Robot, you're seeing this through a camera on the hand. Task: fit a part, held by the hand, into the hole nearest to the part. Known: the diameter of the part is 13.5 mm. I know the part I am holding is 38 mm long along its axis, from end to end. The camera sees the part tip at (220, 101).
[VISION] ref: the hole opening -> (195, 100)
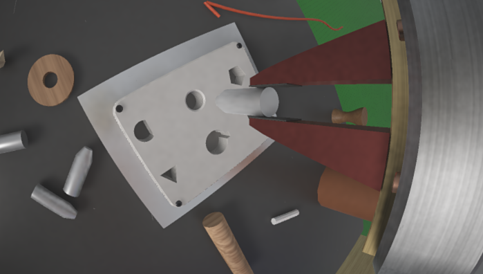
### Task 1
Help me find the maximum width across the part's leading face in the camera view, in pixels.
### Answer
12
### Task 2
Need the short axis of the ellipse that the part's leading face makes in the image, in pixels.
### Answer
10
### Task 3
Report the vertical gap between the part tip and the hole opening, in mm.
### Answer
37.7
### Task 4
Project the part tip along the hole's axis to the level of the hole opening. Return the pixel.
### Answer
(194, 103)
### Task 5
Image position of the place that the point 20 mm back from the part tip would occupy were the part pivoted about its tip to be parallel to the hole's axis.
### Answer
(239, 99)
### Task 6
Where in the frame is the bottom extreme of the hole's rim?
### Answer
(196, 109)
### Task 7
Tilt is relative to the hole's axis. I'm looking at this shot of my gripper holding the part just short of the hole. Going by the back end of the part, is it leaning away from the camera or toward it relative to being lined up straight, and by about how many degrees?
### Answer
Away from the camera, 5°
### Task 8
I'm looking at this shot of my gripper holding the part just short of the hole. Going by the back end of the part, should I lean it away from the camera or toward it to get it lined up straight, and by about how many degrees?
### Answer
Toward the camera, 5°
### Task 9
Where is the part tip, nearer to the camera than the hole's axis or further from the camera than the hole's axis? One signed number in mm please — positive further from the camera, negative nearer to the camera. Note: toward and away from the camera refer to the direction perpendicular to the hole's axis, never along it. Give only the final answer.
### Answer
-1.0
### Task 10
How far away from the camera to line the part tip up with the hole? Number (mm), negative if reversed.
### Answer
1.0
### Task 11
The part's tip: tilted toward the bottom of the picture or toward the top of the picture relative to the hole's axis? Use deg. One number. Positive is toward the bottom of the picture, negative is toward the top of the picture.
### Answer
-4
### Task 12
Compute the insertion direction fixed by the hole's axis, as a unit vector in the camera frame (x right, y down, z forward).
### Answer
[-0.43, 0.01, 0.90]
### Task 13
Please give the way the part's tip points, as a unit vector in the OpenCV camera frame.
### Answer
[-0.52, -0.04, 0.85]
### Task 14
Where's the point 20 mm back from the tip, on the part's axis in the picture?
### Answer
(242, 101)
